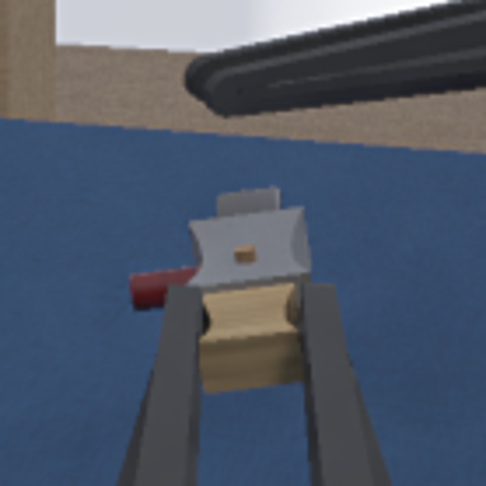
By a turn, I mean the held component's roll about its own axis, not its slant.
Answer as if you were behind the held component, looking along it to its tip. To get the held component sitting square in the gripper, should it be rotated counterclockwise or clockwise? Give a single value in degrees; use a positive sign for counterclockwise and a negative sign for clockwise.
-8
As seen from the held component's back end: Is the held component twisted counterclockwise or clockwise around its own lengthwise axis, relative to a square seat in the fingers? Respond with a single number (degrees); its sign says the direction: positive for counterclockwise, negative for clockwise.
8
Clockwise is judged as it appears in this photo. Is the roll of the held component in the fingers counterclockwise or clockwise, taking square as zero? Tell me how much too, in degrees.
counterclockwise, 8 deg
